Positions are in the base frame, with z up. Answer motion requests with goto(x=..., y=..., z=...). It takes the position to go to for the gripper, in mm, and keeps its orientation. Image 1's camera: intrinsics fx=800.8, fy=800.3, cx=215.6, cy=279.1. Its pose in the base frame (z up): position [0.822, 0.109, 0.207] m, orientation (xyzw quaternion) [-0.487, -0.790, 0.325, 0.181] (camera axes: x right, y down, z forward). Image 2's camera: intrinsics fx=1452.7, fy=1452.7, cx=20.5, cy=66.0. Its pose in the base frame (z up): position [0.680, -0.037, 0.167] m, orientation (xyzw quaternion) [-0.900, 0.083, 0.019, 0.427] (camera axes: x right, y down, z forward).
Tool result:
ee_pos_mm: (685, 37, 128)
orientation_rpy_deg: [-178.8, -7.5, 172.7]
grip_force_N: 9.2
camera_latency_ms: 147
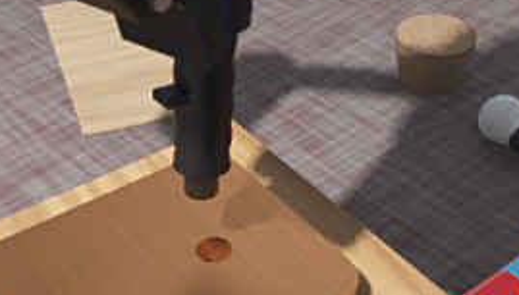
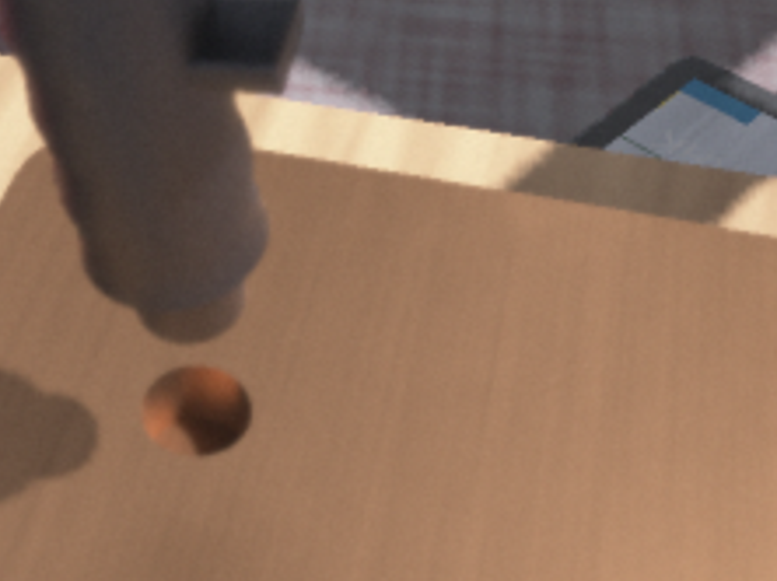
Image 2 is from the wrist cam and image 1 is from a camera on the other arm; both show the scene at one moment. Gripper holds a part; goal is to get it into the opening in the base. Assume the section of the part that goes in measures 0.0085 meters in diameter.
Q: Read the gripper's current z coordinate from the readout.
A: 128

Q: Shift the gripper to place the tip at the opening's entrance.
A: goto(x=686, y=40, z=110)

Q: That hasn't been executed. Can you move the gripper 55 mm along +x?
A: goto(x=740, y=37, z=128)

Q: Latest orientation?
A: [-178.8, -7.5, 172.7]
